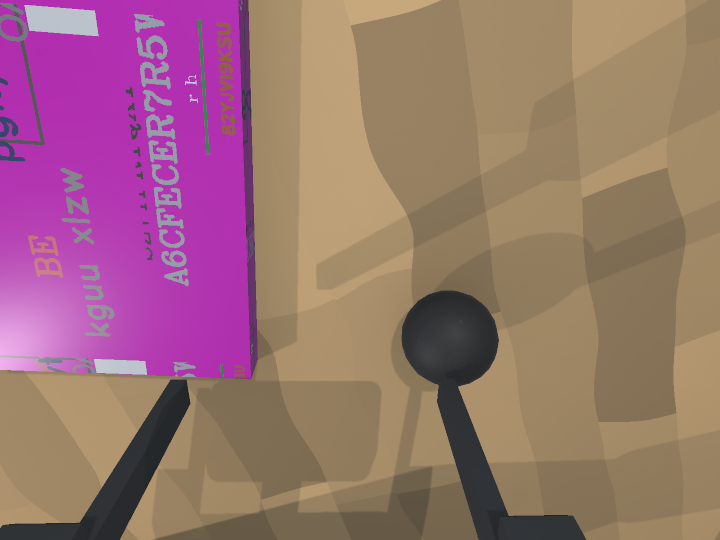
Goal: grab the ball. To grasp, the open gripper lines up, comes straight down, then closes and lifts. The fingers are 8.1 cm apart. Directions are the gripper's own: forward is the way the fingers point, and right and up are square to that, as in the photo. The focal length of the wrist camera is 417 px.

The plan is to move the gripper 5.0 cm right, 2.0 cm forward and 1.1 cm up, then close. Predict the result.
It's held firmly, and lifts cleanly.

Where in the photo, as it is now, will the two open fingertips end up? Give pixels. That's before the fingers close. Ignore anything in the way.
(344, 330) and (564, 330)

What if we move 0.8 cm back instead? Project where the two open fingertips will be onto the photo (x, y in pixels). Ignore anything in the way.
(180, 405) and (442, 403)
